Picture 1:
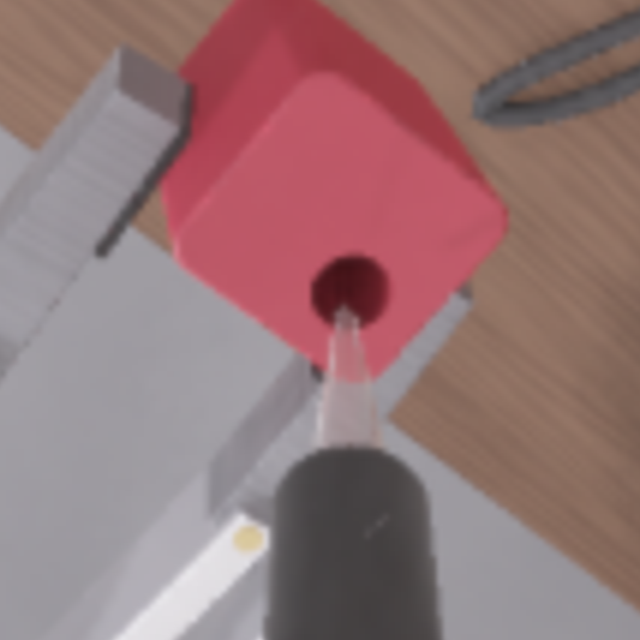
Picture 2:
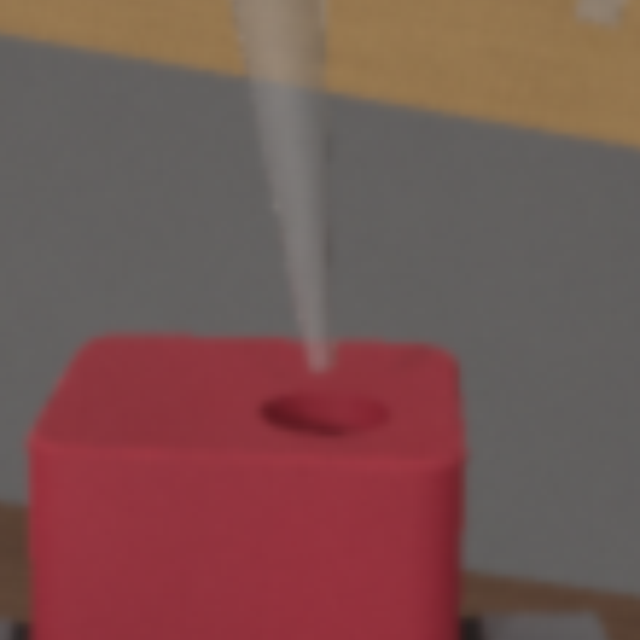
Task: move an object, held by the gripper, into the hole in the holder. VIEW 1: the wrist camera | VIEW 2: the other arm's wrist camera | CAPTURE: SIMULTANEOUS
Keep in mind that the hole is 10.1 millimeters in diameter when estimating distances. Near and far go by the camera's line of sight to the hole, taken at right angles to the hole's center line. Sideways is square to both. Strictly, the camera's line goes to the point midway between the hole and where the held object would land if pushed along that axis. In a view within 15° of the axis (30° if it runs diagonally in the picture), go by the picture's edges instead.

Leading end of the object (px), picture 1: [345, 316]
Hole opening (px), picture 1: [351, 293]
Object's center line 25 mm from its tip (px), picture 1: [348, 410]
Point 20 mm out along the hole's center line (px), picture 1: [380, 363]
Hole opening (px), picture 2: [324, 413]
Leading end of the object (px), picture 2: [321, 366]
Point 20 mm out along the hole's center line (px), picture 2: [329, 154]
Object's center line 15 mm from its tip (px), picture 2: [298, 174]
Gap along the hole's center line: 4.3 mm
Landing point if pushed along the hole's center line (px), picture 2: [320, 420]
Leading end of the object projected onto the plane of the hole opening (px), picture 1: [340, 302]

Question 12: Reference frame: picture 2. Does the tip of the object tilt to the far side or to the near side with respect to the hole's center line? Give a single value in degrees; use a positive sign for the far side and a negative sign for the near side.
+5.3

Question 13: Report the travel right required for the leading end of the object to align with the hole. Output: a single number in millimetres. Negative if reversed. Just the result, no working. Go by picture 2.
+0.3

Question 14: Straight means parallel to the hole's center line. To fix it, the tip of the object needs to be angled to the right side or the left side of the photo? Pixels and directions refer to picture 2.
It needs to be angled to the left side.

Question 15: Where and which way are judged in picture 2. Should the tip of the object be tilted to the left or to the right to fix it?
The tip should be tilted to the left.

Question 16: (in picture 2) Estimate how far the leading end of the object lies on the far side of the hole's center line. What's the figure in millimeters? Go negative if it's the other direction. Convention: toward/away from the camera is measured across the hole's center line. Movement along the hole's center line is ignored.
-1.7

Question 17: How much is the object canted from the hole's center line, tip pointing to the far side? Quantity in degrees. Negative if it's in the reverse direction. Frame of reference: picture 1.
+3.4
